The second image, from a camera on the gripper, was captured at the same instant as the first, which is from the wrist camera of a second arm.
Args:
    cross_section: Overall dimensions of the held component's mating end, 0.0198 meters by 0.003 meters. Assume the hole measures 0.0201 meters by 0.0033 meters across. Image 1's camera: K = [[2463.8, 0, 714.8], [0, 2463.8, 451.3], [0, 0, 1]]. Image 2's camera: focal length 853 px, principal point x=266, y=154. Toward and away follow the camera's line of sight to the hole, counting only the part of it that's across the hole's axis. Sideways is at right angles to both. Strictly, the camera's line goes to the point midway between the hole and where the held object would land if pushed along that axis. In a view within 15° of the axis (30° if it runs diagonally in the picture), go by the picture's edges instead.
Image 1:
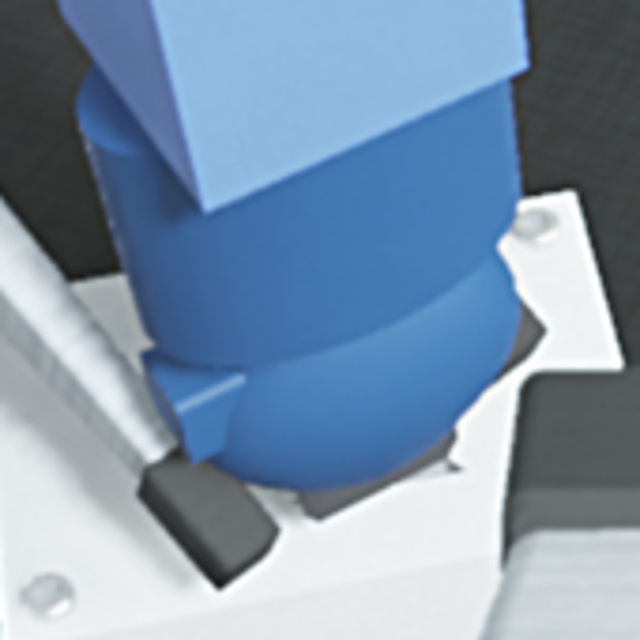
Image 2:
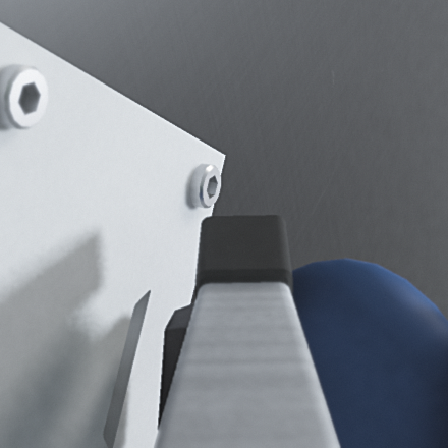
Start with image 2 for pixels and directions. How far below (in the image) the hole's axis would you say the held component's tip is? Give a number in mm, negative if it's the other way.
-0.5
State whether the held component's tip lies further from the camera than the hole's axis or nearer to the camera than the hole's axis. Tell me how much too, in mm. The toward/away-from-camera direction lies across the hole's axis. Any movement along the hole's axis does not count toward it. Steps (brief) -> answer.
Image 2: leading end at x=166, y=376, hole at x=125, y=369
Image 1: leading end at x=379, y=483, hole at x=378, y=477
Let g be the gap along the axis, d the offset away from image 2's camera, and s the offset downward in image 2
s ≈ -0.5 mm
In image 2 it looks 5.1 mm out along the axis: 0.88 g + 0.48 d = 5.1
In image 1 it looks -0.7 mm out along the axis: 0.61 g - 0.79 d + 0.1 s = -0.7
Solving: g = 3.8 mm, d = 3.7 mm
So: 3.7 mm further
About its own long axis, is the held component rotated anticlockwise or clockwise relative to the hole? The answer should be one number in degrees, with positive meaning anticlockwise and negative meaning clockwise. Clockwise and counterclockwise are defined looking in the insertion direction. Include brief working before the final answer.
Across its leading end, its midline runs from x=161, y=437 to x=170, y=314
Matched to the hole, that would run from x=150, y=443 to x=181, y=311
So it's rolled about 20° anticlockwise
So: 20
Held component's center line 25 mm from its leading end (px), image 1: x=351, y=340
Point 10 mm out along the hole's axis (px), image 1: x=367, y=424
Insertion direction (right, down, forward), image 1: [0.01, 0.61, 0.79]
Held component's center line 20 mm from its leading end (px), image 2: x=315, y=417
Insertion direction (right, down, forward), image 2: [-0.91, -0.14, 0.39]
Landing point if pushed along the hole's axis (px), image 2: x=140, y=369
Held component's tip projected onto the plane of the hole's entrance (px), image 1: x=383, y=503
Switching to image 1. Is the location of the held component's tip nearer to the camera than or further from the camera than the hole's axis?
Nearer
